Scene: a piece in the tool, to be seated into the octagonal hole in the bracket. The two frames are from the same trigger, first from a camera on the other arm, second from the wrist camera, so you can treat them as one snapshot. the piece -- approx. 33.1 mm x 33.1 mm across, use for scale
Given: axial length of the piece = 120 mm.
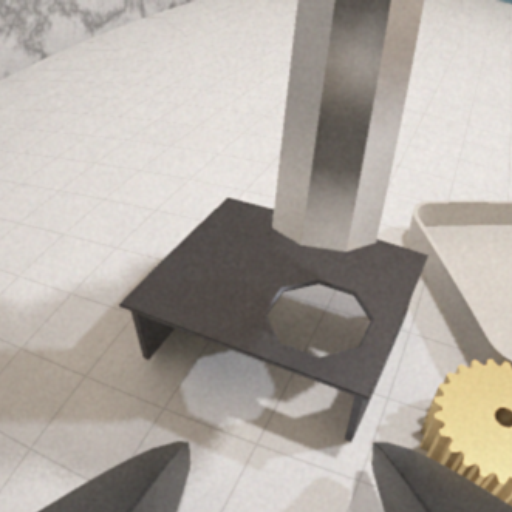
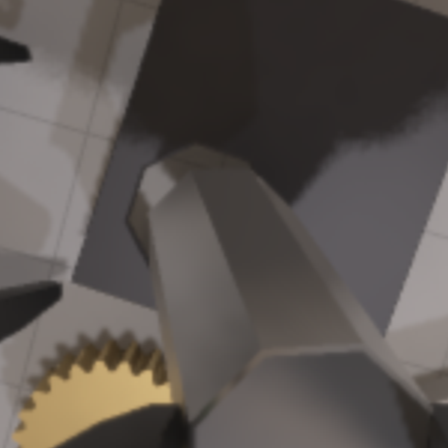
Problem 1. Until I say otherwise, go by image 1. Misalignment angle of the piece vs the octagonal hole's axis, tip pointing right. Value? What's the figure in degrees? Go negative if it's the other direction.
-3.2

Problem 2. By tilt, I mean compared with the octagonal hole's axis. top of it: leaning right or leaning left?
right

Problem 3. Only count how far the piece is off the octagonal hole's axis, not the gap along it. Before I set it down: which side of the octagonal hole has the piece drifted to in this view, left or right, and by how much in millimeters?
Left, 1 millimeter

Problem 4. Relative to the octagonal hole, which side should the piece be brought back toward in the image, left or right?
Right

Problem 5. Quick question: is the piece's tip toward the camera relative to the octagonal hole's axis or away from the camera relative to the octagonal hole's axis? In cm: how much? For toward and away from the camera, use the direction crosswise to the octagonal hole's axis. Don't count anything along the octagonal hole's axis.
Away, 0.8 cm

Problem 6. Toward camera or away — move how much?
8 mm toward the camera.

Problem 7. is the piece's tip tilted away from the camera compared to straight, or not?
no

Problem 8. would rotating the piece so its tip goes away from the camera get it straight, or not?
yes

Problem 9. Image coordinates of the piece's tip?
(324, 227)

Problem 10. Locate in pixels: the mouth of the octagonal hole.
(319, 315)

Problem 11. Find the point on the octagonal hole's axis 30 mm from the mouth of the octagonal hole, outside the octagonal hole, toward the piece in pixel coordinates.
(326, 249)

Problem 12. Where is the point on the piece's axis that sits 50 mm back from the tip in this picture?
(348, 77)

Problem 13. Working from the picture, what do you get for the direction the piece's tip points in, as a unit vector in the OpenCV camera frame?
[-0.11, 0.76, 0.64]

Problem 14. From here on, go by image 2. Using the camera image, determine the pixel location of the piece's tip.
(220, 237)

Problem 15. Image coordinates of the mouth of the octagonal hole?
(200, 217)

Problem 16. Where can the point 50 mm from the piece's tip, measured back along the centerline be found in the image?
(247, 303)

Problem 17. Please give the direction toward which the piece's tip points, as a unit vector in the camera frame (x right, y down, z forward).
[-0.18, -0.23, 0.96]

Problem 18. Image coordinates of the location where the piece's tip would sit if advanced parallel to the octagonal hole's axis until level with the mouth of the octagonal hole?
(229, 212)

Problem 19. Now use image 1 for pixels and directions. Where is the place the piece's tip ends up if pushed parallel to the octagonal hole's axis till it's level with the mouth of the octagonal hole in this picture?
(317, 301)
